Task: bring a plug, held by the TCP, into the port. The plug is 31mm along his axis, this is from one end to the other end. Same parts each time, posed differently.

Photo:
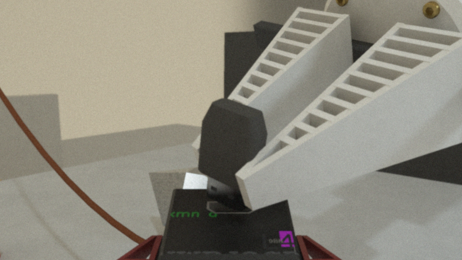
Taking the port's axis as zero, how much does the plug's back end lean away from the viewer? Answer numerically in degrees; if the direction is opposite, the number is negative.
-0.3
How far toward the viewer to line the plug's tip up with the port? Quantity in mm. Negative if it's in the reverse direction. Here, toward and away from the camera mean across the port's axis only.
-1.0
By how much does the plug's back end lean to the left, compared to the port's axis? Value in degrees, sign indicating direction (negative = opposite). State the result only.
-6.3
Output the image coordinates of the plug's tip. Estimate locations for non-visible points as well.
(224, 201)
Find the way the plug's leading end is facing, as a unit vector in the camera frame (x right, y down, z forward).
[-0.11, 0.87, 0.48]
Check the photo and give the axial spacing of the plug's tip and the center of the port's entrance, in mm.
3.0 mm

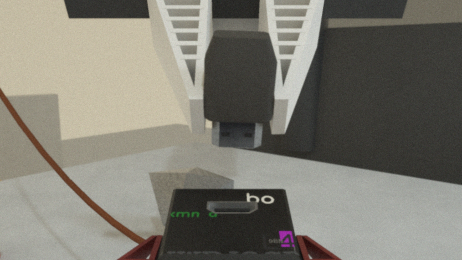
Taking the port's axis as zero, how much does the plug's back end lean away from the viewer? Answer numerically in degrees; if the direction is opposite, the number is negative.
-2.5
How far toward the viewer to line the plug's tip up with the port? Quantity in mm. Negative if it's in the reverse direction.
-1.3
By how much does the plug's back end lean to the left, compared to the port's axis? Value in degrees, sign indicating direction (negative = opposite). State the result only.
-2.2
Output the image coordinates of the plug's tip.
(236, 144)
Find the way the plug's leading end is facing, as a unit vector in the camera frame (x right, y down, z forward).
[-0.04, 0.86, 0.51]
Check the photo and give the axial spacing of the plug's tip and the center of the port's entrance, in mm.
22.8 mm

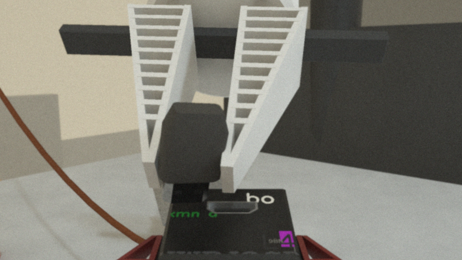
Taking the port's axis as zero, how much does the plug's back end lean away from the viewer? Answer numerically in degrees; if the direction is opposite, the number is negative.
-2.4
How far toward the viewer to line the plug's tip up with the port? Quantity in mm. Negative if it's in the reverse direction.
1.4
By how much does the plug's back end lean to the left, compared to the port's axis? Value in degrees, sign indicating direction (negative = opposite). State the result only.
-9.8
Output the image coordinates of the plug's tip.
(184, 198)
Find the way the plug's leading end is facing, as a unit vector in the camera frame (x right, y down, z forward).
[-0.17, 0.85, 0.49]
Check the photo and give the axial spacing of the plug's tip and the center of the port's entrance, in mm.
2.9 mm

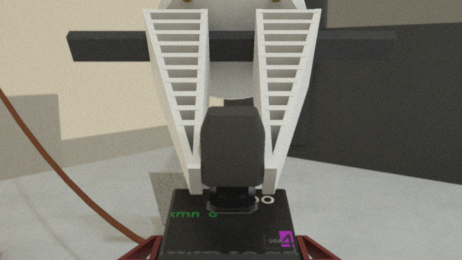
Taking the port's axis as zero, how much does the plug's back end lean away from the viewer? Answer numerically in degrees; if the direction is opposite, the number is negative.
0.0
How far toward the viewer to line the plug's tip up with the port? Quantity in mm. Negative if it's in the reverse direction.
0.0
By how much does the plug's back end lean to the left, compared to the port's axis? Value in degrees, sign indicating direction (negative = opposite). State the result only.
0.0
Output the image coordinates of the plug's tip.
(232, 203)
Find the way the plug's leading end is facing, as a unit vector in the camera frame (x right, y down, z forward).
[0.00, 0.88, 0.47]
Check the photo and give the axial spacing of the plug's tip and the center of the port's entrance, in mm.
1.4 mm

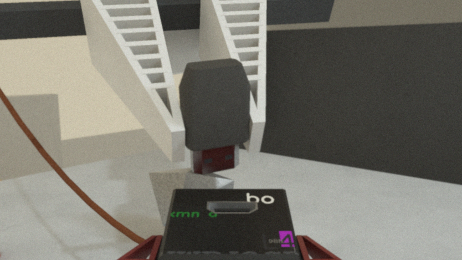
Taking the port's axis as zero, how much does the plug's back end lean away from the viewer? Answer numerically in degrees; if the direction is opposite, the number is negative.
0.0
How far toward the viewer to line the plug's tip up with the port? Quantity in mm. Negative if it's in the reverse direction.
-1.6
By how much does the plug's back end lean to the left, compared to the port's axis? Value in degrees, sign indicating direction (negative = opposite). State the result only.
0.0
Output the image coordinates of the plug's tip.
(216, 168)
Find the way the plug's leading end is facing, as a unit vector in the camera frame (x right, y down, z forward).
[0.00, 0.88, 0.47]
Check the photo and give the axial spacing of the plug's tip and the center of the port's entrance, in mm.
15.0 mm

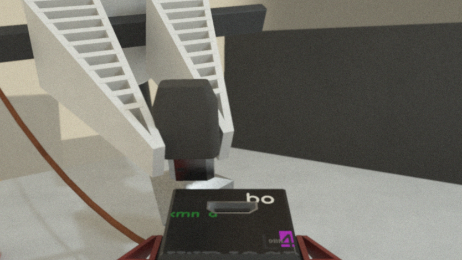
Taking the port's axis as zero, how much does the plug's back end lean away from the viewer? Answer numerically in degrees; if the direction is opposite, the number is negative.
-0.2
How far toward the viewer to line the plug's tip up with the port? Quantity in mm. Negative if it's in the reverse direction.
6.0
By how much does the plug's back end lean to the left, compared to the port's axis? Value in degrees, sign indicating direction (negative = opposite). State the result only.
2.2
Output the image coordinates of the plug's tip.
(192, 177)
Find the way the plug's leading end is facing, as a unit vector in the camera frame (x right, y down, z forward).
[0.04, 0.88, 0.48]
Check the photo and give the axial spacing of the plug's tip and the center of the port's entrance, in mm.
7.6 mm

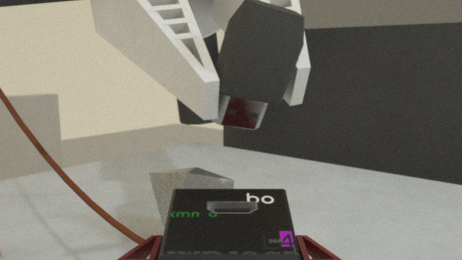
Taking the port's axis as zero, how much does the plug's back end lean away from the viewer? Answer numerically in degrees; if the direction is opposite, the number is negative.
0.6
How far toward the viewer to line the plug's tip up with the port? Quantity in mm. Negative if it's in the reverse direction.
-5.6
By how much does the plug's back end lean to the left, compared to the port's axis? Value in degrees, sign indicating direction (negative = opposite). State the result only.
-17.3
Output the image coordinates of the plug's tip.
(235, 124)
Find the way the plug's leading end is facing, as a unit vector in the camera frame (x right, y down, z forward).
[-0.30, 0.84, 0.45]
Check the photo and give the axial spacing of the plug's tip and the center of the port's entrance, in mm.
31.0 mm

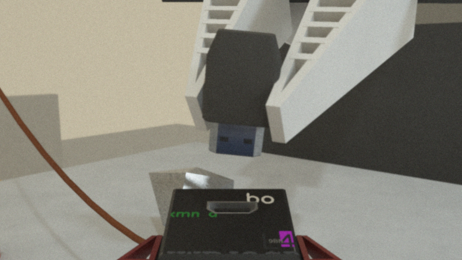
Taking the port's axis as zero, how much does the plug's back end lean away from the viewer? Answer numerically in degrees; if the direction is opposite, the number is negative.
7.5
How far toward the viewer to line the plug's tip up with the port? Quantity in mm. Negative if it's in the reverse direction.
-9.0
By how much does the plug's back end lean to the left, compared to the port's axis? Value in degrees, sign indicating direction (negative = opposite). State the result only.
-5.0
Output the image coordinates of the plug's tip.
(234, 152)
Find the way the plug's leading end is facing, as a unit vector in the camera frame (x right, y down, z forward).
[-0.09, 0.93, 0.36]
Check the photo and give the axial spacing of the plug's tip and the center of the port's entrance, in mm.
24.2 mm
